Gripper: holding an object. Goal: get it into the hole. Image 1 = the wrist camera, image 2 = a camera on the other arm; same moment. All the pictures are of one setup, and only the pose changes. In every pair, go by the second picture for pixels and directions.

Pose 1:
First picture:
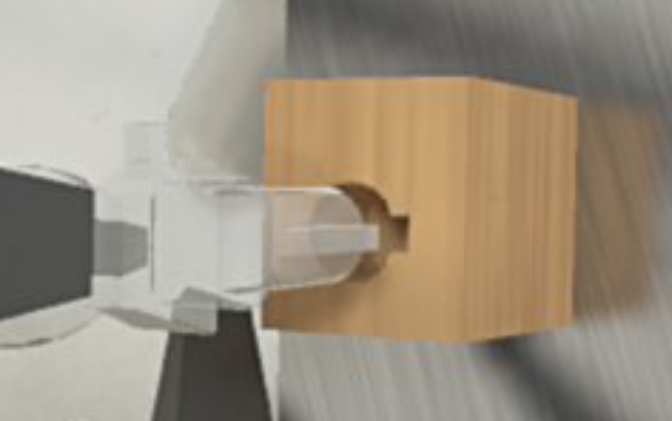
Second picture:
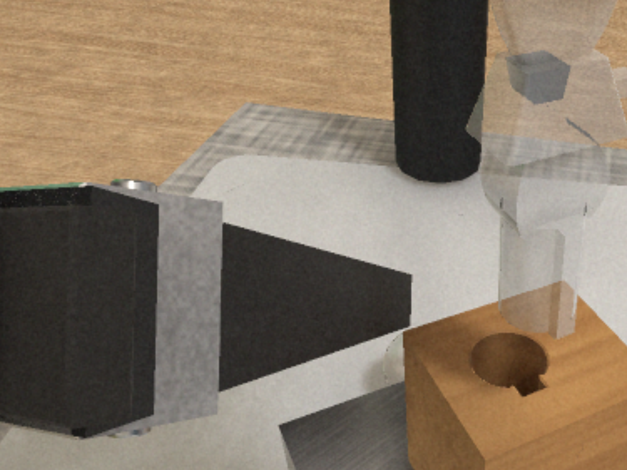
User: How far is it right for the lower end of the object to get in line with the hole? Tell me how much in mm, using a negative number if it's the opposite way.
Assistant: -4.0

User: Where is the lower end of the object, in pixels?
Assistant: (536, 307)

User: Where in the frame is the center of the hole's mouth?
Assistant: (508, 357)

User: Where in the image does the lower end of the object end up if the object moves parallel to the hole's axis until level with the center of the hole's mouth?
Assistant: (528, 382)

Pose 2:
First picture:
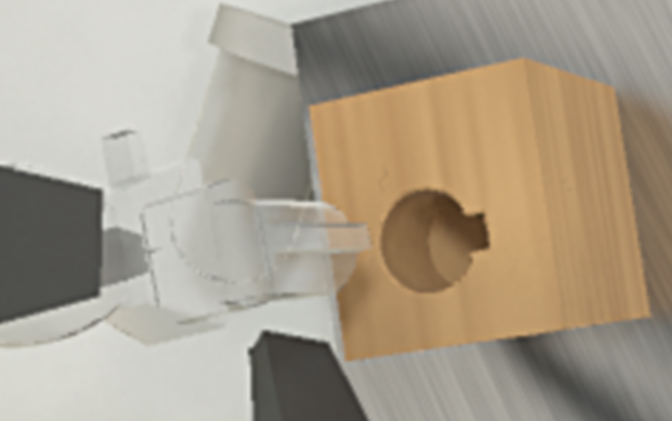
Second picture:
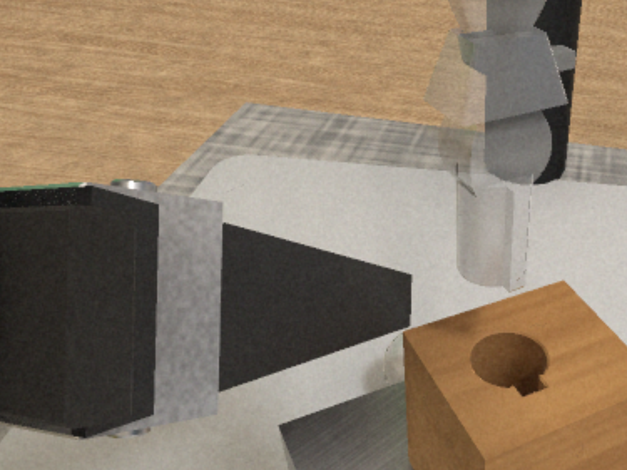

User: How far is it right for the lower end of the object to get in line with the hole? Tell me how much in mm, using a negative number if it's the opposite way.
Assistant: 4.5

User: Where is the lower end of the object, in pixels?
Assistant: (491, 267)

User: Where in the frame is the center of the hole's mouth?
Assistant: (508, 357)

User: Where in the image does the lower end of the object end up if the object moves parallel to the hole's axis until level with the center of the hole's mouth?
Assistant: (487, 329)

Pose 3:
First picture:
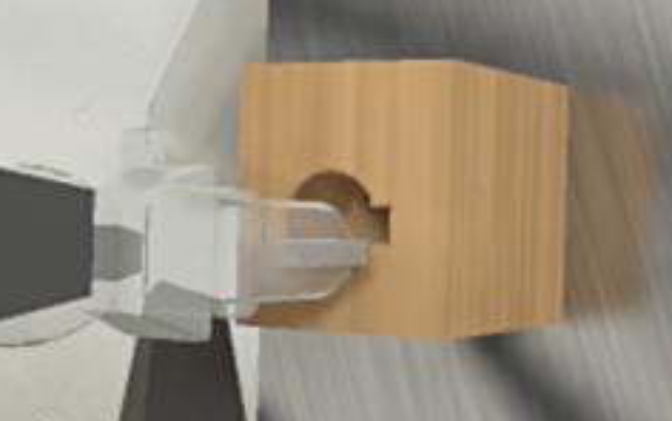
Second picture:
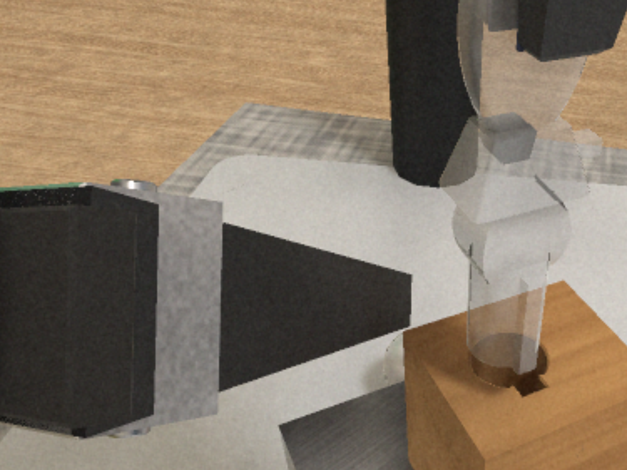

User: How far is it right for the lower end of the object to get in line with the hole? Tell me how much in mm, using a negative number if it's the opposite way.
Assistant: 1.4

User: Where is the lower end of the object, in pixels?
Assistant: (502, 342)

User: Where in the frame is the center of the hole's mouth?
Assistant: (508, 357)

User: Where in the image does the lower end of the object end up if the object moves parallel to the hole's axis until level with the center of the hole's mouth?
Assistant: (500, 373)

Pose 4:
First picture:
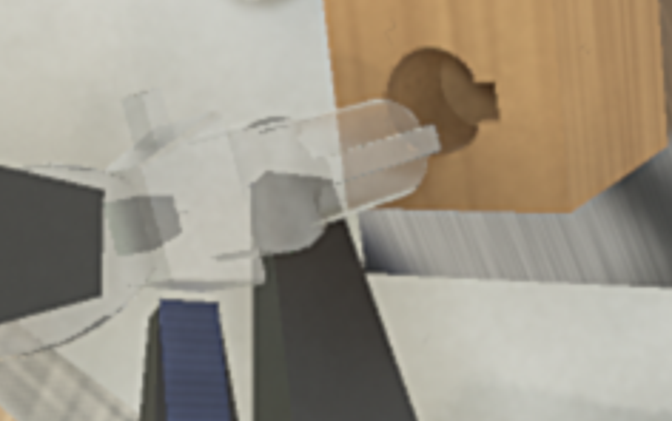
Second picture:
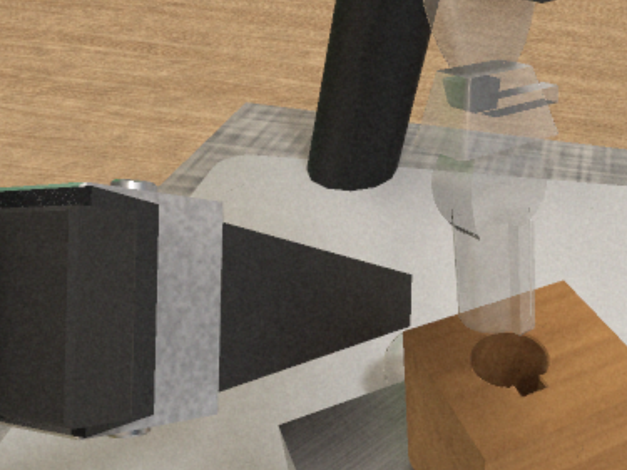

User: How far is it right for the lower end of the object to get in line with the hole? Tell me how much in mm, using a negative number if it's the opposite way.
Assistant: 3.1

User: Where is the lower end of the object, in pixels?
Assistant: (495, 315)

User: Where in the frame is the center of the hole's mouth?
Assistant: (508, 357)

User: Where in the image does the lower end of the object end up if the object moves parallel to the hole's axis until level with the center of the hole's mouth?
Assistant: (492, 362)

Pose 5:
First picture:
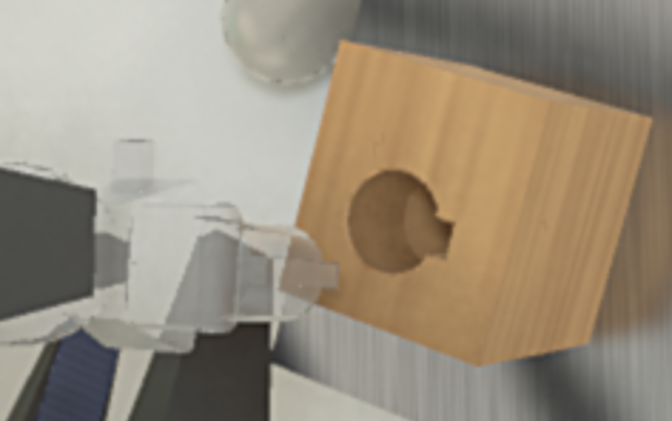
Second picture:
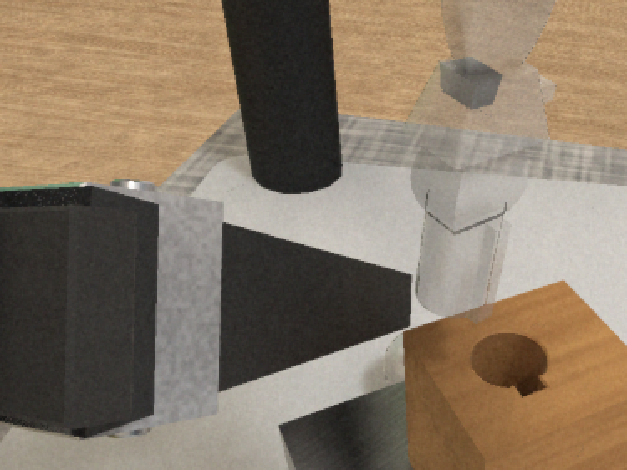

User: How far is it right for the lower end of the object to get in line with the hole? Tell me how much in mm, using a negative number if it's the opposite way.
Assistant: 11.1

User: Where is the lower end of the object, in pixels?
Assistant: (451, 294)

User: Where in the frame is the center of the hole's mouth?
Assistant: (508, 357)

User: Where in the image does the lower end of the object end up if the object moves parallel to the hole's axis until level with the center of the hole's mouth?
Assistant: (450, 351)
